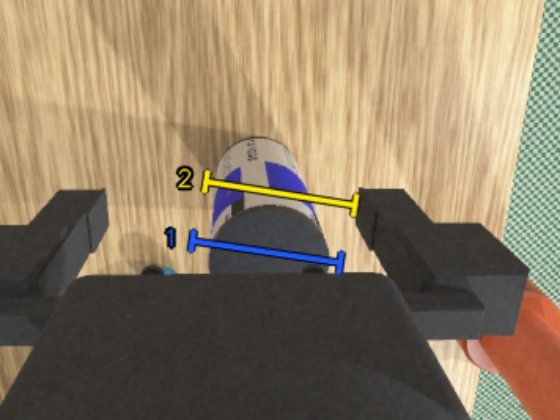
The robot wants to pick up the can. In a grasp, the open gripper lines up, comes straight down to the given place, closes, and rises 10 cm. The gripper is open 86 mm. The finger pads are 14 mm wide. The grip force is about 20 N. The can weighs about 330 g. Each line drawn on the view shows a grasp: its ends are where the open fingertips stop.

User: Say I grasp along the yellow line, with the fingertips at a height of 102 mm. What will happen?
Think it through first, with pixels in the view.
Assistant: Open fingertips: (206, 181) and (355, 205)
Way in: clear.
The fingers overlap it by 20 mm from their tips.
They meet a corner or a slope.
That's too steep for friction to hold.
Answer: It slips out as the fingers close.
